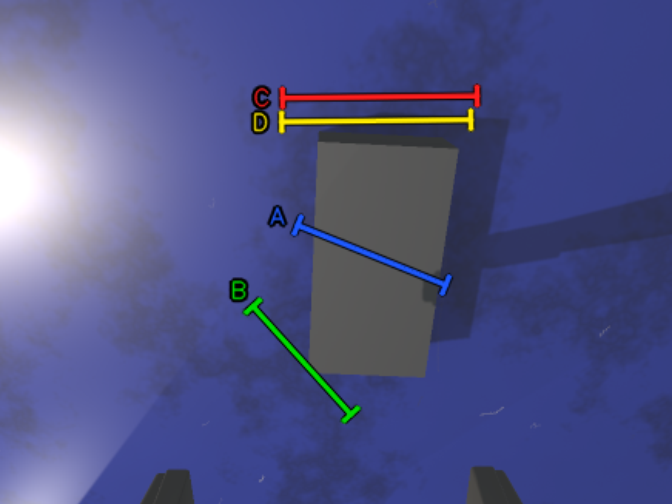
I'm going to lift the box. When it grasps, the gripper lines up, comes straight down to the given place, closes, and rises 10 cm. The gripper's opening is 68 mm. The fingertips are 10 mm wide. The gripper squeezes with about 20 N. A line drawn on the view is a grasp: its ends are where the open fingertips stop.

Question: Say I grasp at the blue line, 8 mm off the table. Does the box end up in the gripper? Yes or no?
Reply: Yes
